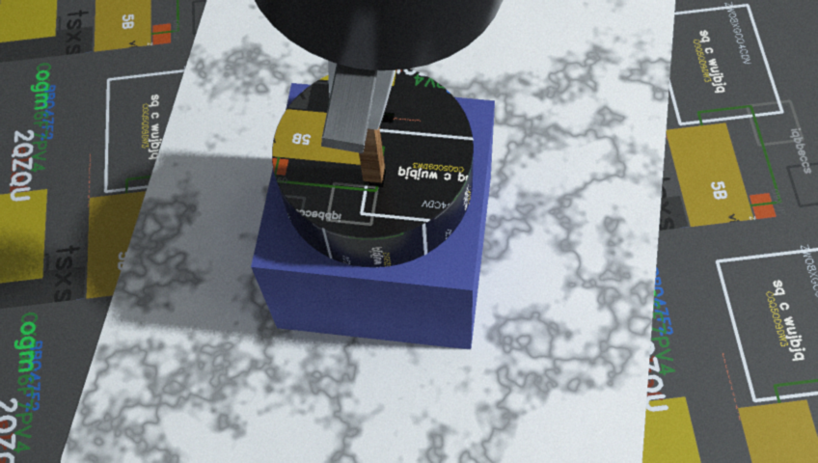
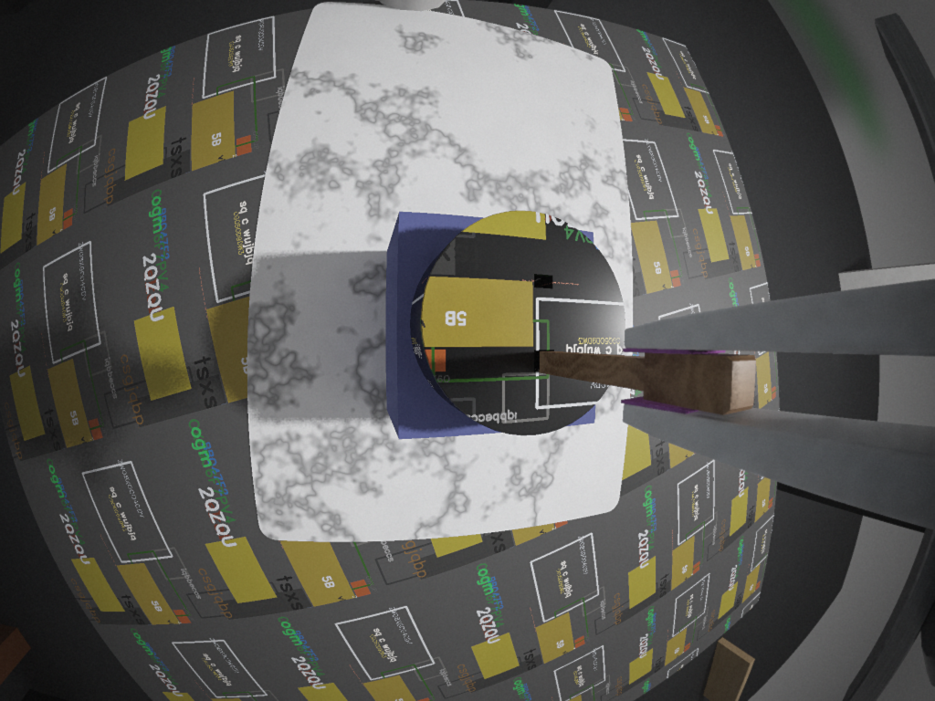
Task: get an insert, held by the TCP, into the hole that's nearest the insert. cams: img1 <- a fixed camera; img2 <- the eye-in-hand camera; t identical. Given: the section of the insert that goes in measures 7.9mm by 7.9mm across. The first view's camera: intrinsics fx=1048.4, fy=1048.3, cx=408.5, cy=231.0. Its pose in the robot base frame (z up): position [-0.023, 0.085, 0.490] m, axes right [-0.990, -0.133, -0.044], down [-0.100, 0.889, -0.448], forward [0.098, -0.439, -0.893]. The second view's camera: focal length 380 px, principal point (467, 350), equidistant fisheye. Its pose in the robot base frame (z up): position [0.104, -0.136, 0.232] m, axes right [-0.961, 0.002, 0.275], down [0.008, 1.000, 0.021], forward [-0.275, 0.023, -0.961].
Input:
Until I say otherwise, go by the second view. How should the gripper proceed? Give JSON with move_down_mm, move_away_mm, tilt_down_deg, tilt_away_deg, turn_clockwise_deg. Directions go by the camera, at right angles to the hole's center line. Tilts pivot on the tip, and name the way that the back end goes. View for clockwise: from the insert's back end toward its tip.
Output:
{"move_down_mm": -0.1, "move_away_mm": -0.1, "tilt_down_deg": 0, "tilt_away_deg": 0, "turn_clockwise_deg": 0}
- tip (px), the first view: (374, 174)
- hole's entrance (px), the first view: (374, 177)
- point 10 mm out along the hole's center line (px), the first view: (372, 165)
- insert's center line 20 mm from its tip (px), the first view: (370, 149)
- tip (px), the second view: (548, 361)
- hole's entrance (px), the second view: (544, 361)
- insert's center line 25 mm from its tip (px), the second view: (585, 366)
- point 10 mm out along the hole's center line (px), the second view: (557, 362)
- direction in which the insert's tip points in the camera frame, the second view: [-0.27, -0.03, 0.96]
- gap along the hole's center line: 3 mm
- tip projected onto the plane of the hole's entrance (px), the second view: (544, 361)
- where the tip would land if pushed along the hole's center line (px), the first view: (374, 177)
